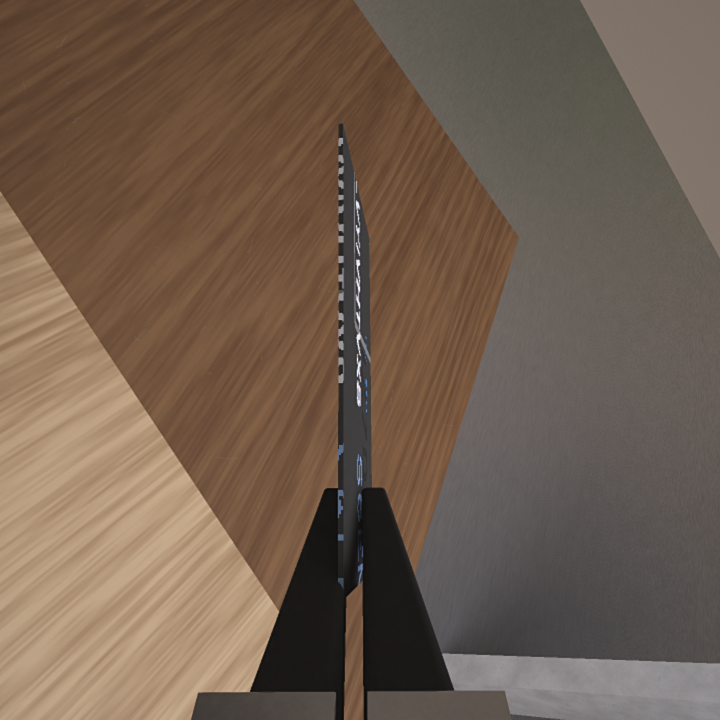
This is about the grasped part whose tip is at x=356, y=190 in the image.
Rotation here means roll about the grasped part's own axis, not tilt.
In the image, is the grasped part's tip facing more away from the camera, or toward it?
Away

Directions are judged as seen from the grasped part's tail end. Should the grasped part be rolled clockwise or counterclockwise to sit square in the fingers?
Clockwise

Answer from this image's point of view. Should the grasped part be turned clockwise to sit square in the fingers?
Yes

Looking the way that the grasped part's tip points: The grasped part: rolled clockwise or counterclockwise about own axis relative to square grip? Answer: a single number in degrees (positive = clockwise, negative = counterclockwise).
-6

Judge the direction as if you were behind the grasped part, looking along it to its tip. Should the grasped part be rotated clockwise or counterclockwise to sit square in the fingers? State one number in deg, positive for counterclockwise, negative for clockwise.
-6
